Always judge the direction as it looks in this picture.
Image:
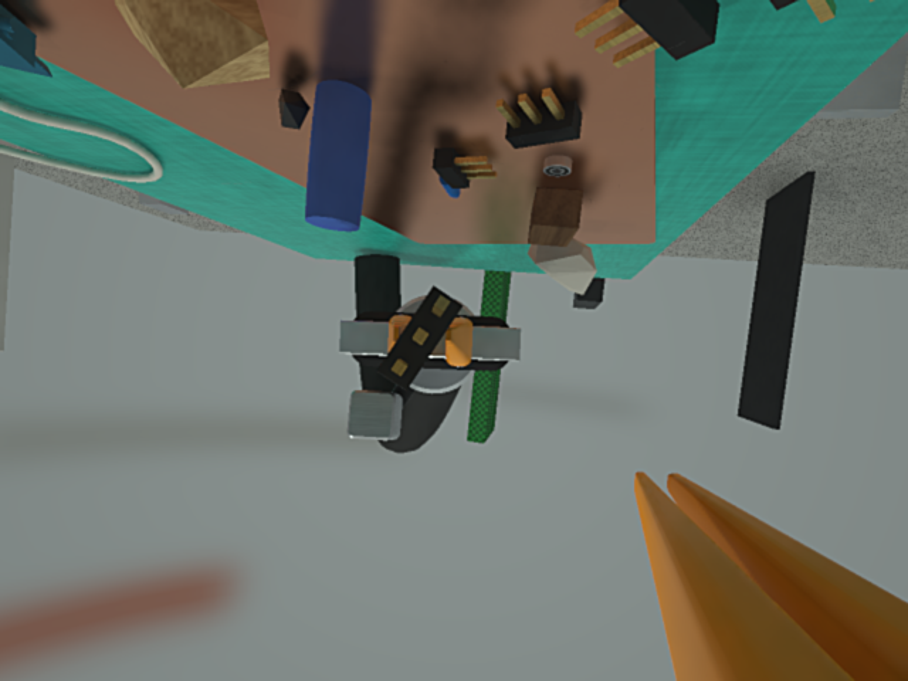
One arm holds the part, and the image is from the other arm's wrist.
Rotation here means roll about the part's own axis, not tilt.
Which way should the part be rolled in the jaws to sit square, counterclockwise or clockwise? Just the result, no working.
Counterclockwise
